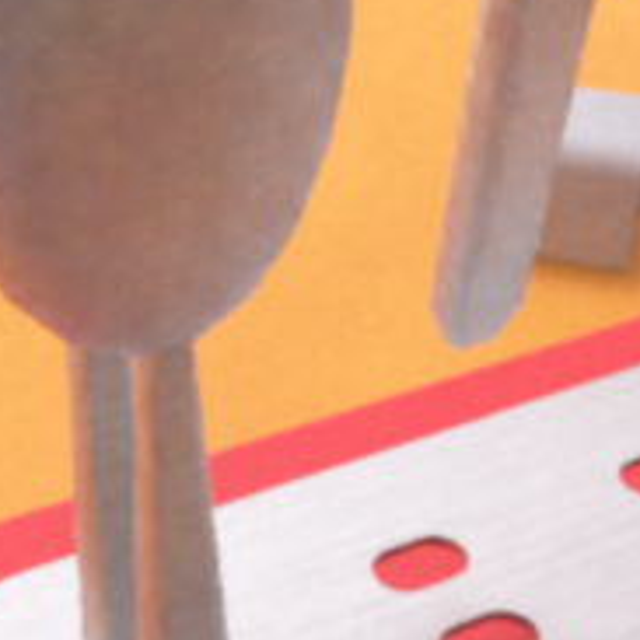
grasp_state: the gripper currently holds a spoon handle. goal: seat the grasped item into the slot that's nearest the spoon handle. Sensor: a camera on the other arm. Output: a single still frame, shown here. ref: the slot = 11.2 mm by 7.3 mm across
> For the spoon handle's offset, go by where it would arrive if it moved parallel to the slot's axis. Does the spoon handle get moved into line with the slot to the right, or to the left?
left
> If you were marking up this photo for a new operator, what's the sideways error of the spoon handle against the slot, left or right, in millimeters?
Right, 2.1 mm
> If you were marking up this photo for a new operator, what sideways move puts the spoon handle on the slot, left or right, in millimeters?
Left, 2.1 mm
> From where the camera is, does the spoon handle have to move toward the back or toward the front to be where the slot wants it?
front
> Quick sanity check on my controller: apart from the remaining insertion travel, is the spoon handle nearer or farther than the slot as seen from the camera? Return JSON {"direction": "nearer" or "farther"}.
{"direction": "farther"}
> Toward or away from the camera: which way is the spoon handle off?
Away from the camera
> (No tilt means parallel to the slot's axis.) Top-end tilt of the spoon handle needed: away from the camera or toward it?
The top end needs tilting 7.4° away from the camera.
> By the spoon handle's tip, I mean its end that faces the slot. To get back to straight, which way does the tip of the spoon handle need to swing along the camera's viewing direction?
Toward the camera
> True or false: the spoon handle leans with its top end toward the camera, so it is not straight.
True
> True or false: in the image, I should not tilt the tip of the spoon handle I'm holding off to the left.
True
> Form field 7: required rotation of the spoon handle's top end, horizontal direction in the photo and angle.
Left, 3.1°
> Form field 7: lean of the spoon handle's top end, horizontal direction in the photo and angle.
Right, 3.1°
